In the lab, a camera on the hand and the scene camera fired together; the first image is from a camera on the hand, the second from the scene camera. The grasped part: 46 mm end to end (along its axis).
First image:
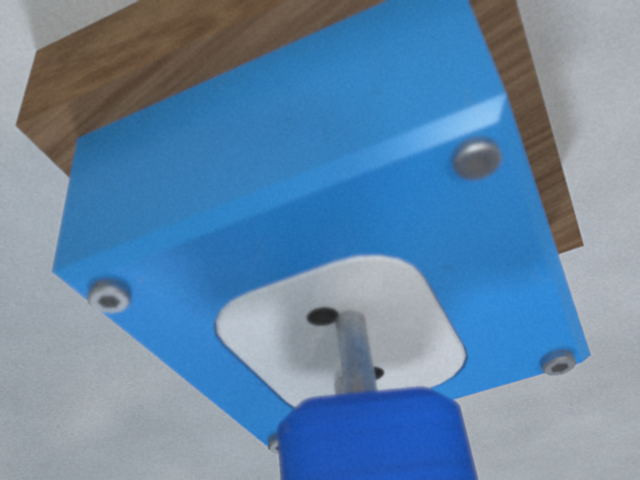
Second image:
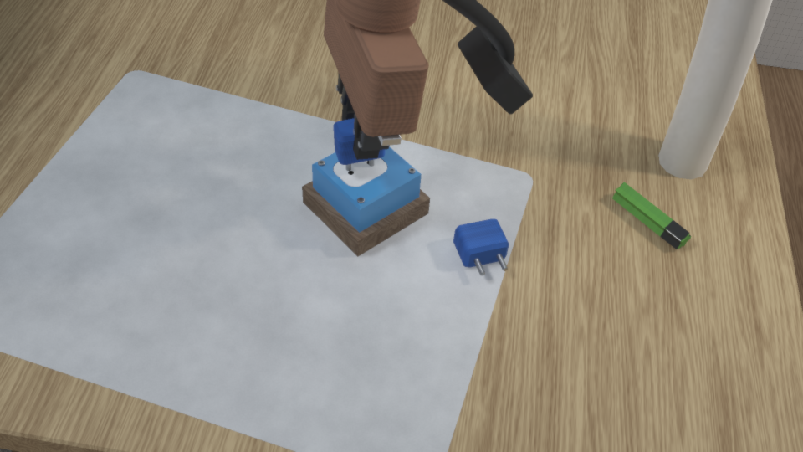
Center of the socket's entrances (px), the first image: (347,347)
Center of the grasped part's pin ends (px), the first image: (348,350)
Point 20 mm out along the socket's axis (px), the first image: (364,469)
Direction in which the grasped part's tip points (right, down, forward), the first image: [-0.11, -0.77, 0.63]
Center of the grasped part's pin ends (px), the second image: (360,167)
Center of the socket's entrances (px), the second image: (360,167)
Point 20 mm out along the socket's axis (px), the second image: (360,149)
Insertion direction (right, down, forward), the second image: [-0.05, 0.65, 0.76]
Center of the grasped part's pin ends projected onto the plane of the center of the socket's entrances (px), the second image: (360,167)
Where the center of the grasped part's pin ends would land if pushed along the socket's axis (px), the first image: (347,347)

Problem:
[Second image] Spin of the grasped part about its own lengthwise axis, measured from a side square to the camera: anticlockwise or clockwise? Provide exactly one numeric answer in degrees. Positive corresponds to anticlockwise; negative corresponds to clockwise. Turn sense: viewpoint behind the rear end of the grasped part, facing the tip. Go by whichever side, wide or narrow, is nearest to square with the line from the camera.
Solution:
13

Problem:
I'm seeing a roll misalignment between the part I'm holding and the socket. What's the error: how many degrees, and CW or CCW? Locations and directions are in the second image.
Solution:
24° CW
